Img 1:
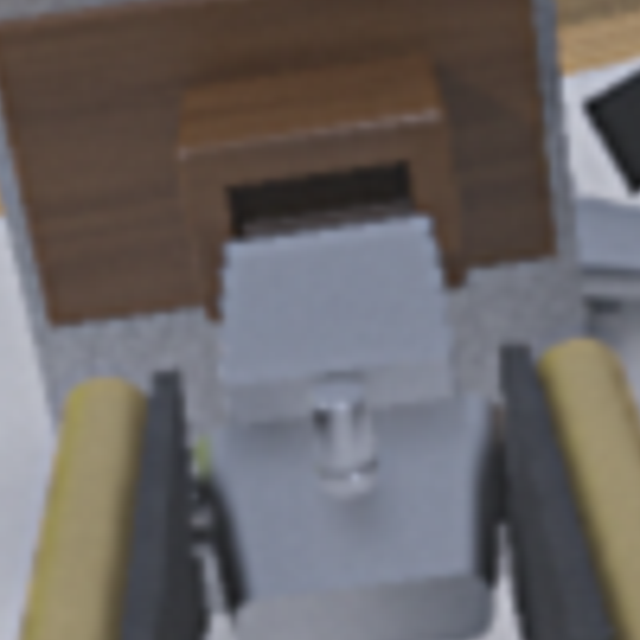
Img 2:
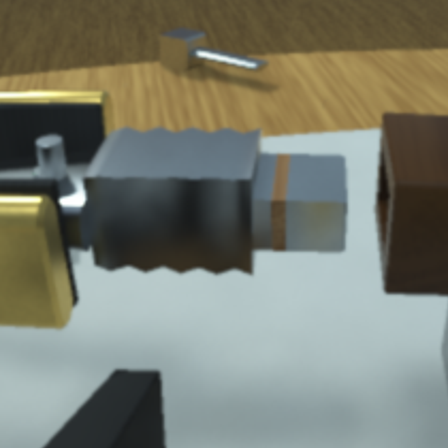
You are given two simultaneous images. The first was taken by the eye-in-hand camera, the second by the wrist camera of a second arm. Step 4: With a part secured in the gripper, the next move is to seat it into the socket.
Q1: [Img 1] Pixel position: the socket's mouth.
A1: [324, 222]

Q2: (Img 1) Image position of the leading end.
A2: [334, 251]

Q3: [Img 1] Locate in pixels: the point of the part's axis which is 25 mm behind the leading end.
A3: [344, 380]

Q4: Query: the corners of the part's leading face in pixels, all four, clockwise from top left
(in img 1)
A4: [248, 223], [408, 201], [419, 278], [261, 299]

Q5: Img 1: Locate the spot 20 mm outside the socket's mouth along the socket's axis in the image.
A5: [331, 314]

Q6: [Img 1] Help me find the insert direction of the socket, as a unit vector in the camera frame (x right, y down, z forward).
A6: [-0.01, -0.41, 0.91]

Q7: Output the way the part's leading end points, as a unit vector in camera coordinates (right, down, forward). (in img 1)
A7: [-0.01, -0.41, 0.91]

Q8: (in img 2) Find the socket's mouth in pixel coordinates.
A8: [383, 198]

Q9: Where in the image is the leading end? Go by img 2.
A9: [345, 202]

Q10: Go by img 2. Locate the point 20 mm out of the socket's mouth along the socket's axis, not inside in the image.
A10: [249, 193]

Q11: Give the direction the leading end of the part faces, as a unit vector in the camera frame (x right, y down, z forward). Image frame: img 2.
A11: [1.00, 0.03, 0.01]

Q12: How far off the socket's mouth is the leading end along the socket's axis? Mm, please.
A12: 6 mm

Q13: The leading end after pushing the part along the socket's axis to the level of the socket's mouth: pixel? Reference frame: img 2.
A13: [383, 203]

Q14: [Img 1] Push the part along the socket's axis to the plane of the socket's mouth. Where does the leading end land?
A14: [332, 226]

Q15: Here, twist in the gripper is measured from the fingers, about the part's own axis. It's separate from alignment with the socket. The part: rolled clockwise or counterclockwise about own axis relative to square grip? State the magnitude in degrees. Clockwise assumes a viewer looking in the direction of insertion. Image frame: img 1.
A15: 4° counterclockwise

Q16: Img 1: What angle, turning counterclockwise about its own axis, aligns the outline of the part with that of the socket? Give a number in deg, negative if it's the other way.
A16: 0
